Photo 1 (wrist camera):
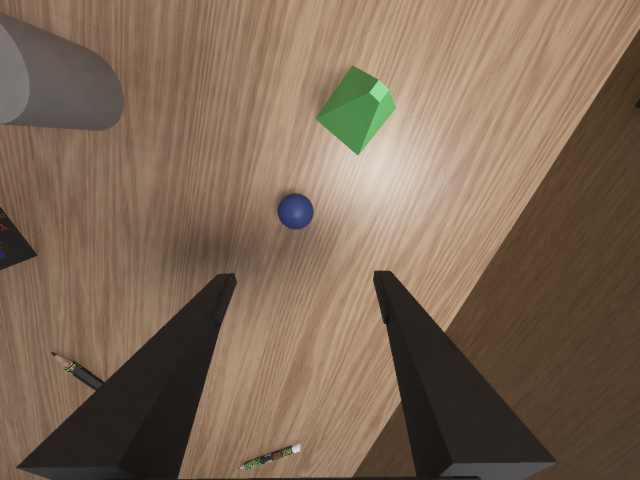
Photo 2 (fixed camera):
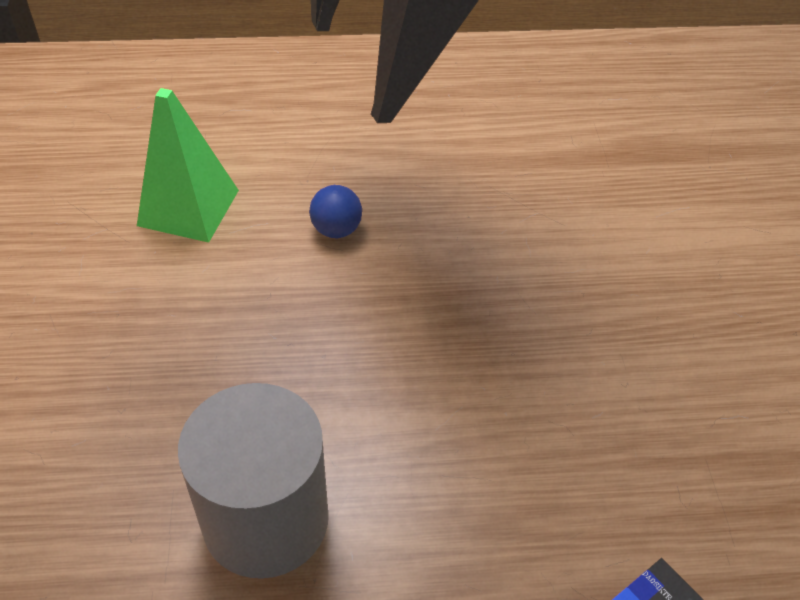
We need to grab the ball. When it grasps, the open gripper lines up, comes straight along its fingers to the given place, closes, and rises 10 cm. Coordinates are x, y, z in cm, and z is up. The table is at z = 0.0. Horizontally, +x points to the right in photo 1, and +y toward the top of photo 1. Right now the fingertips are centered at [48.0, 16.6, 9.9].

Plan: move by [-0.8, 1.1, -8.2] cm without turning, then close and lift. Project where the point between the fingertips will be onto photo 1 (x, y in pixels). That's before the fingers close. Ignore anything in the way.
[301, 214]

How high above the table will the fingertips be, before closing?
1.6 cm

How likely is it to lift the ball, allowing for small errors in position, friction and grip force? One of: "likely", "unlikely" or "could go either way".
likely

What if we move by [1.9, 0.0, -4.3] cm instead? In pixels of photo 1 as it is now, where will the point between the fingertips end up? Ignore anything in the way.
[334, 245]

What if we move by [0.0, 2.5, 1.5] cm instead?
[301, 243]
